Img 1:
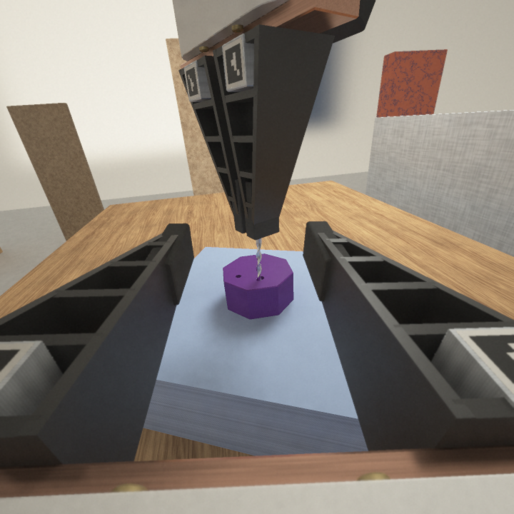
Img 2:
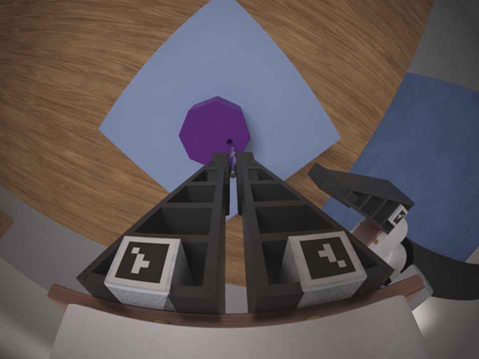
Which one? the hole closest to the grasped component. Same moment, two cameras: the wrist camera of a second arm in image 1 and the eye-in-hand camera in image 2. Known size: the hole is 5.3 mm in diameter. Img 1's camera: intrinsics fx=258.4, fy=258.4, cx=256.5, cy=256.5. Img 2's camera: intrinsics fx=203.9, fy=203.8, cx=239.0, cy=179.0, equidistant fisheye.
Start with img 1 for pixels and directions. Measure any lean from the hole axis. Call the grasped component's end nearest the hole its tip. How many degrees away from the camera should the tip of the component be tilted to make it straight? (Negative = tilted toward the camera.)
2°
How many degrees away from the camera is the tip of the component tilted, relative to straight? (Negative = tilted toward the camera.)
-2°
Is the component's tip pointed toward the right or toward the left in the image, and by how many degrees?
Toward the left, 4°
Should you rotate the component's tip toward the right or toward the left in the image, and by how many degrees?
Toward the right, 4°
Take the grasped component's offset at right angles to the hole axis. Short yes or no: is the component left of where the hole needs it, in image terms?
Yes
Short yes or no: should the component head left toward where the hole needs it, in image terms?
No
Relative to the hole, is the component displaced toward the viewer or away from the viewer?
Toward the viewer
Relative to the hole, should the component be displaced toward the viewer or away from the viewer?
Away from the viewer
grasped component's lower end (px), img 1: (258, 280)
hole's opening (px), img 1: (260, 278)
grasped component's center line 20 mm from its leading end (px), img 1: (258, 255)
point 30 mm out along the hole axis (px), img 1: (258, 241)
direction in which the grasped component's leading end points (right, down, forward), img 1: [0.01, 0.91, 0.42]
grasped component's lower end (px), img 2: (232, 145)
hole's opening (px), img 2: (229, 142)
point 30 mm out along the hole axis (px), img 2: (229, 158)
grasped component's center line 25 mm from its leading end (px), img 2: (232, 156)
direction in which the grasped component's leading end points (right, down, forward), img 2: [-0.04, -0.45, 0.89]
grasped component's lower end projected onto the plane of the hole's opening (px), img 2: (232, 145)
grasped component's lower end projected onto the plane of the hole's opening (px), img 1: (258, 280)
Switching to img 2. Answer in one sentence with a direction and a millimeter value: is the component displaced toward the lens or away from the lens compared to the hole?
It is displaced 3 mm away from the lens.
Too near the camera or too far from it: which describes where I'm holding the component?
Too far from it.
